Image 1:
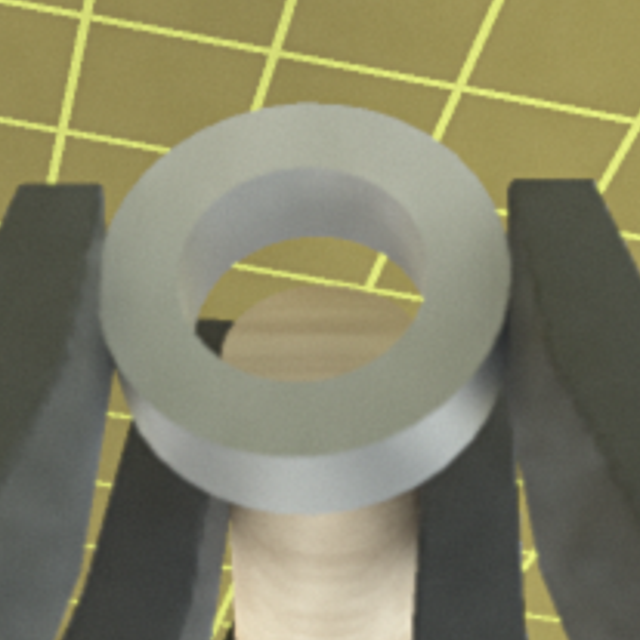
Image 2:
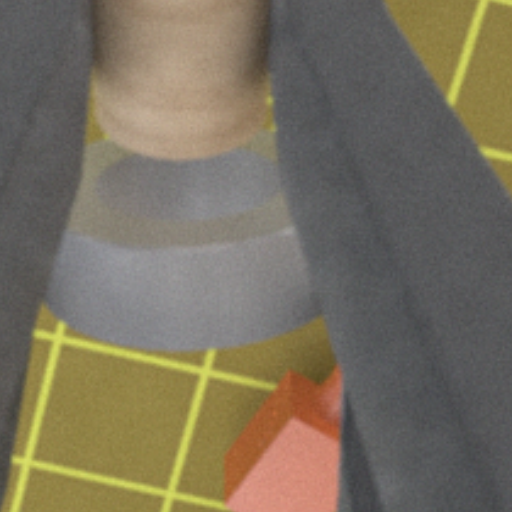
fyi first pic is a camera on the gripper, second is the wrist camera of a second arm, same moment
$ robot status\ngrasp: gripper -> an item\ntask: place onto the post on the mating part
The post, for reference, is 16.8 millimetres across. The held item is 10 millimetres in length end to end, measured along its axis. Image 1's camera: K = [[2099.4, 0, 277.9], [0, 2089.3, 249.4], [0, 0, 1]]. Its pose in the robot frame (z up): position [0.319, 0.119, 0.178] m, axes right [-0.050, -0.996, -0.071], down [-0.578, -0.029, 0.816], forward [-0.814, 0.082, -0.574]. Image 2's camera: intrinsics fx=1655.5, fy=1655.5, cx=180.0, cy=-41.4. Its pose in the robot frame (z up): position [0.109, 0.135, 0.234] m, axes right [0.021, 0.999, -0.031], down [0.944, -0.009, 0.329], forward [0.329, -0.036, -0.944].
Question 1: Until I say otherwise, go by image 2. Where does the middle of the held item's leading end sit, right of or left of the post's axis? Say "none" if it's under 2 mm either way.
none
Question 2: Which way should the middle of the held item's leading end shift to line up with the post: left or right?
Left
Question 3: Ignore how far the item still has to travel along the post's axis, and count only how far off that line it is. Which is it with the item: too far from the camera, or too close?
Too close to the camera, 4 mm.
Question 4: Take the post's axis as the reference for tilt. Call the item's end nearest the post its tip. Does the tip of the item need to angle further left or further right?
Further right
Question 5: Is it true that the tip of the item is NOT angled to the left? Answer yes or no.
no
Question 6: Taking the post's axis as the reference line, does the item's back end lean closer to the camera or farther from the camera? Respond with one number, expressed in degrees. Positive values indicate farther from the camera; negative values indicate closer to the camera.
-15
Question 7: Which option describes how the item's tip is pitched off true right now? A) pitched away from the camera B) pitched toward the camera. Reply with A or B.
A
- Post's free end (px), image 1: (325, 356)
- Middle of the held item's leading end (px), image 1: (311, 337)
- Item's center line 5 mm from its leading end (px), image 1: (306, 305)
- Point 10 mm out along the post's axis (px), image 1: (325, 268)
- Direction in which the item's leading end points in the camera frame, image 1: [0.09, 0.52, 0.85]
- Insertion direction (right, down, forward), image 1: [0.02, 0.73, 0.69]
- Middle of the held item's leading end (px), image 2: (189, 180)
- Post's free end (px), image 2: (181, 106)
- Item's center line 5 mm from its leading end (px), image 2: (191, 228)
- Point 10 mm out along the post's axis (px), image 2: (182, 187)
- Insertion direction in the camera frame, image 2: [-0.01, -0.86, -0.51]
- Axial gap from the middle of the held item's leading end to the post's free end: 0.6 cm
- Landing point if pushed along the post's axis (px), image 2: (189, 129)
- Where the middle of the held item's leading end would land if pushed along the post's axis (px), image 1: (312, 390)
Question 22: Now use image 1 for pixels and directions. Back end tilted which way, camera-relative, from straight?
Toward the camera.
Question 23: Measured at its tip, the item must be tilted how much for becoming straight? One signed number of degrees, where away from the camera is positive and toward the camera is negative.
-15°
